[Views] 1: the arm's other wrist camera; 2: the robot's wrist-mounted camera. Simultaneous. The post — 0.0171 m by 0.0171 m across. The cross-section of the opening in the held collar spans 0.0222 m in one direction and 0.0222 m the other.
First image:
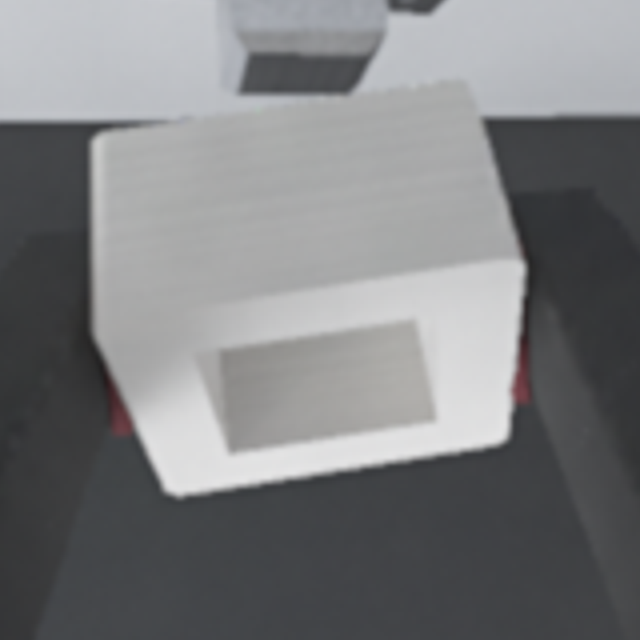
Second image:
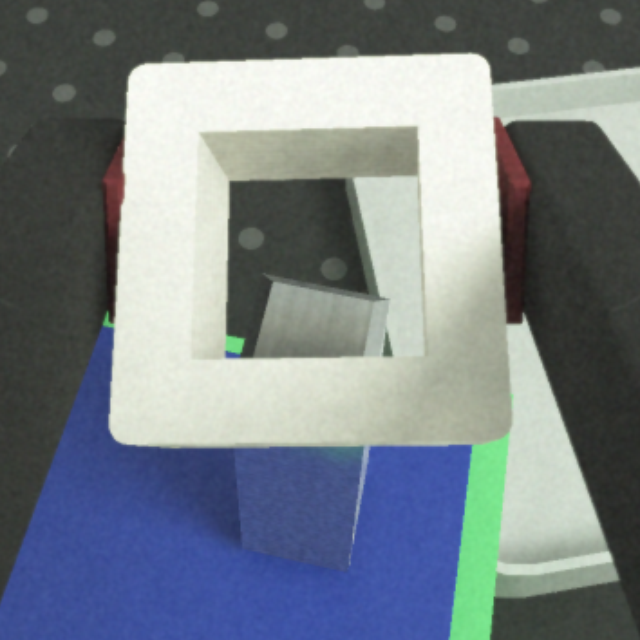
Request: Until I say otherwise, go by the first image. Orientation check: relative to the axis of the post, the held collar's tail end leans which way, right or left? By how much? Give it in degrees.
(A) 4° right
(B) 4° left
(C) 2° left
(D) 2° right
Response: A

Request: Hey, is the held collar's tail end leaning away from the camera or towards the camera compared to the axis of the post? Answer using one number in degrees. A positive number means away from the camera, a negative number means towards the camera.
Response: -21

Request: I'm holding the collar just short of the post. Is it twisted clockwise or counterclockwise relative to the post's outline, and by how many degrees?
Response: Counterclockwise, 12 degrees.

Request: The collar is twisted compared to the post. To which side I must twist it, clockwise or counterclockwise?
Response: Clockwise
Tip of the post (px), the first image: (300,75)
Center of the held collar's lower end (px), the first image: (299,214)
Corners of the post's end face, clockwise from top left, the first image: (247,52), (369,53), (347,95), (236,95)
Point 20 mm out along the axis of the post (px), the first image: (310,248)
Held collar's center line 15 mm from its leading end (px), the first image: (317,335)
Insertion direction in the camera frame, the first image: [-0.06, -0.95, 0.32]
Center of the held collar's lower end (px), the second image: (323,273)
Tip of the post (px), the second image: (312,338)
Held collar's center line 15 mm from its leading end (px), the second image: (312,250)
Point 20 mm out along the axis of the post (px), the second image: (315,254)
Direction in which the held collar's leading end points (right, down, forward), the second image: [0.07, 0.36, 0.93]
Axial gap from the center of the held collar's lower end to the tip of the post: 16.2 mm
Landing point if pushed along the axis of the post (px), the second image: (320,340)
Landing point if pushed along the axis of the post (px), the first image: (292,75)

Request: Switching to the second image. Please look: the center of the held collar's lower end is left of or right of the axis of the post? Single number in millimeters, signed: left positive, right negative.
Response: -0.9

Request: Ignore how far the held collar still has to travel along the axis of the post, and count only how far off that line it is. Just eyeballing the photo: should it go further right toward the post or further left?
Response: It should go further left.
